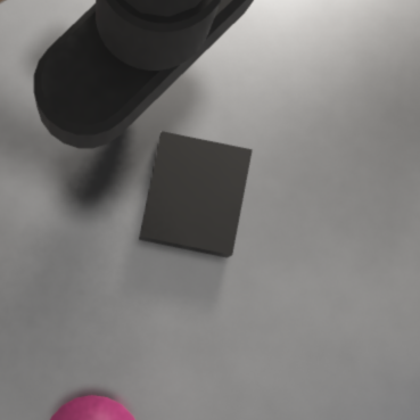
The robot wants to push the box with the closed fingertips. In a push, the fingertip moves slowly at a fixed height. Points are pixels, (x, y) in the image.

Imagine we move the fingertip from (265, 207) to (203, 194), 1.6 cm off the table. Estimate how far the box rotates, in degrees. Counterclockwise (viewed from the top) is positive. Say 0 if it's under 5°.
0
